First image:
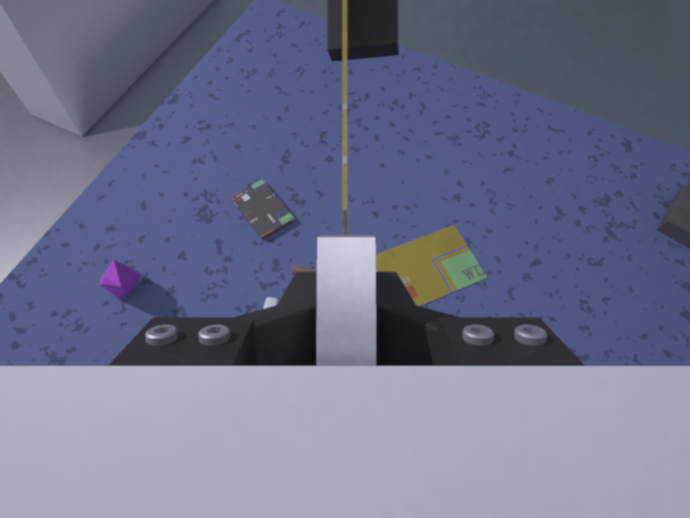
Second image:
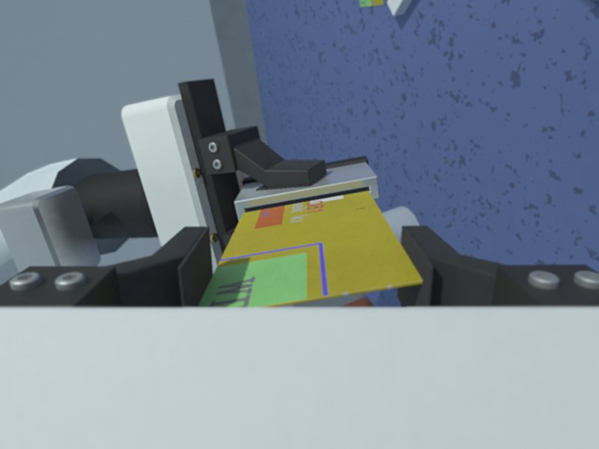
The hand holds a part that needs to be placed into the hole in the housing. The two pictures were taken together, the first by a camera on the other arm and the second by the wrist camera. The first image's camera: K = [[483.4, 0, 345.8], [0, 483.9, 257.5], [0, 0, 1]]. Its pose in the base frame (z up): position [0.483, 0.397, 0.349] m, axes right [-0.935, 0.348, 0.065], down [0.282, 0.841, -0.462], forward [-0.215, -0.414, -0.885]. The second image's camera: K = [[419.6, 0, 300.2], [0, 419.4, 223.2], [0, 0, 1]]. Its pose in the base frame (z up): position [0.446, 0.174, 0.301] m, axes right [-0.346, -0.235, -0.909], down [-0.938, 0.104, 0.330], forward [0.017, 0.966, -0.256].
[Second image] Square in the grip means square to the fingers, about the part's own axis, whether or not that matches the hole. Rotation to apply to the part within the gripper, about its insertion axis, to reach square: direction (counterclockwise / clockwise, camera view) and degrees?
clockwise, 10°

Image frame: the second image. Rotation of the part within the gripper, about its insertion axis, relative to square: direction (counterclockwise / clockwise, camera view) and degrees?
counterclockwise, 10°

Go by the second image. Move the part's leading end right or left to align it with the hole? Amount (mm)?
0.6 mm right

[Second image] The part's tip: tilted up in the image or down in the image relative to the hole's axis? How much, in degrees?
0°
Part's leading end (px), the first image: (345, 234)
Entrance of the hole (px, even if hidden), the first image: (346, 256)
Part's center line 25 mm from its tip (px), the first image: (345, 132)
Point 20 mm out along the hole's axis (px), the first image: (346, 174)
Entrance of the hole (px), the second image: (306, 200)
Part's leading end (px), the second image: (305, 202)
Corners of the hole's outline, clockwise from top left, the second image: (244, 208), (369, 186), (370, 191), (245, 213)
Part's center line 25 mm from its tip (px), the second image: (305, 220)
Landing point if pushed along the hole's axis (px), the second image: (305, 199)
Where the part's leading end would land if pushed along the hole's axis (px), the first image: (345, 256)
